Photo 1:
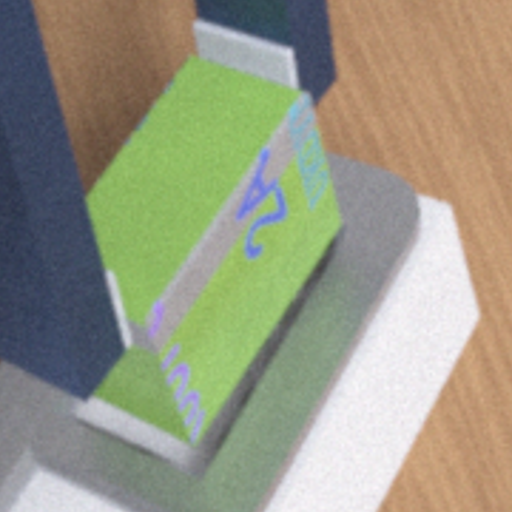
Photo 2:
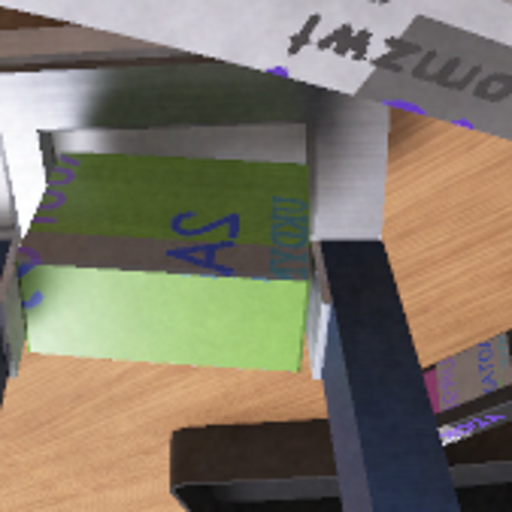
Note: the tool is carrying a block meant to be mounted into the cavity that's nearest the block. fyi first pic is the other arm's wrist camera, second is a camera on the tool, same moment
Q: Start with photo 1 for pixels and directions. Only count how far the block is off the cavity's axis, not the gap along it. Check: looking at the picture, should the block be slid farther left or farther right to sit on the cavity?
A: Farther left
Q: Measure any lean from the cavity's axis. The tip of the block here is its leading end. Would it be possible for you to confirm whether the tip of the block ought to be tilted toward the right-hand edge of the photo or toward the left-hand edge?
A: It ought to be tilted toward the left-hand edge.
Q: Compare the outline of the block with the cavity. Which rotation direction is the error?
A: Clockwise
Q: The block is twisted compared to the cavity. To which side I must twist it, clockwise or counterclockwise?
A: Counterclockwise
